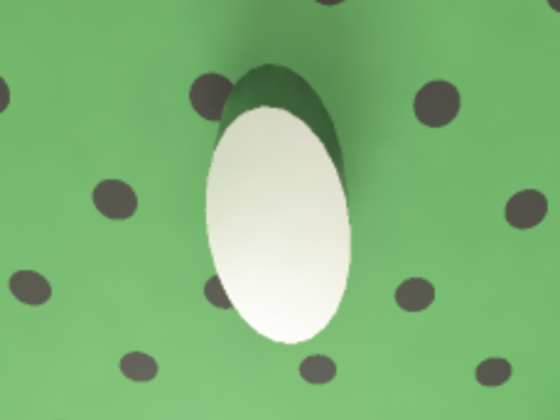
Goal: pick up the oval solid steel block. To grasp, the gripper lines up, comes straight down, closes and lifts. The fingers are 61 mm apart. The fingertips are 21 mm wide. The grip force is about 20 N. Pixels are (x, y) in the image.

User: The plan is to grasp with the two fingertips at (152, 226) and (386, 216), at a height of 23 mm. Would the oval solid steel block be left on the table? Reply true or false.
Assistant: false
